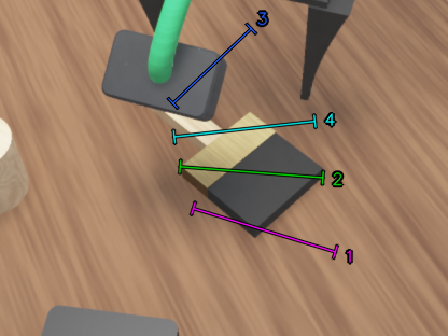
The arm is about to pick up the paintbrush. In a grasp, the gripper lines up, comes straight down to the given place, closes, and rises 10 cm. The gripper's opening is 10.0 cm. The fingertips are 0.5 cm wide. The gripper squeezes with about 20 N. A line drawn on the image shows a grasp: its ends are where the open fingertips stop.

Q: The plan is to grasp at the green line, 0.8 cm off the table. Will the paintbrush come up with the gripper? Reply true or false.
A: true
